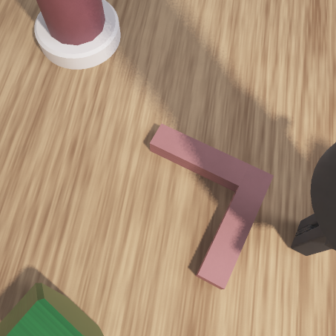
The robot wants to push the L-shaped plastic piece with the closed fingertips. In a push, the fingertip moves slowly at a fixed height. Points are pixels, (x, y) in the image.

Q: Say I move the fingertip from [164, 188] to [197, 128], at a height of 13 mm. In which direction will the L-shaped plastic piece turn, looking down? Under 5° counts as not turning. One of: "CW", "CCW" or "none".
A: CW
